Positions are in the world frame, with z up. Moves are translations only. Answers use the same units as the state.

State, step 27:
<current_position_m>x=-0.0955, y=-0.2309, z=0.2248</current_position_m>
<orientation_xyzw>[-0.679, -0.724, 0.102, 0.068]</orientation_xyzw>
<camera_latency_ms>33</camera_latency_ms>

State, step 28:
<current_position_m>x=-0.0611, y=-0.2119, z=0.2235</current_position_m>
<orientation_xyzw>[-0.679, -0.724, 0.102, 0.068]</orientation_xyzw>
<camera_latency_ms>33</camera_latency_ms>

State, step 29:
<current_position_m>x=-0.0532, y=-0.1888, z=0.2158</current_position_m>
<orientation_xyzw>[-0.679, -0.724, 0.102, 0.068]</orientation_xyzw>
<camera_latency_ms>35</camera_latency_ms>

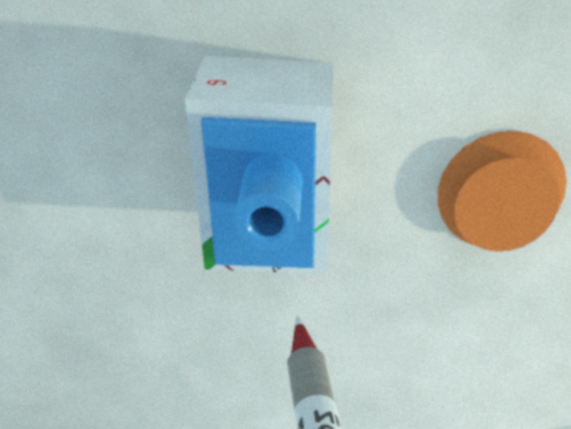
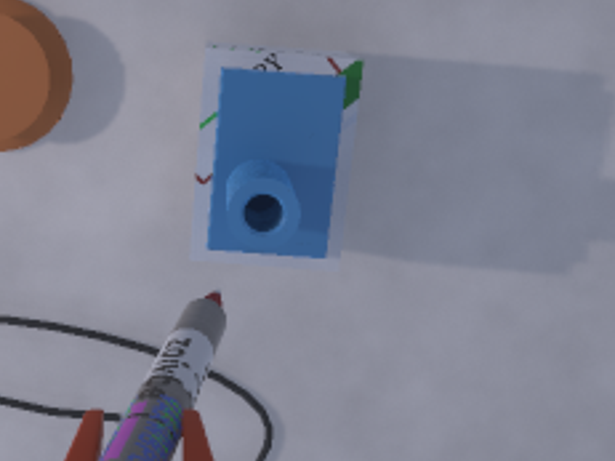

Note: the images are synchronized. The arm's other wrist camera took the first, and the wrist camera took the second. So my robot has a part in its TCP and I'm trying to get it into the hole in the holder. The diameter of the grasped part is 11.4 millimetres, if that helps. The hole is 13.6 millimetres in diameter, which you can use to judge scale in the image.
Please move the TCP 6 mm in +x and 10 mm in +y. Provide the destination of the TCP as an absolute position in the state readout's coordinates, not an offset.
x=-0.0472, y=-0.1788, z=0.2158
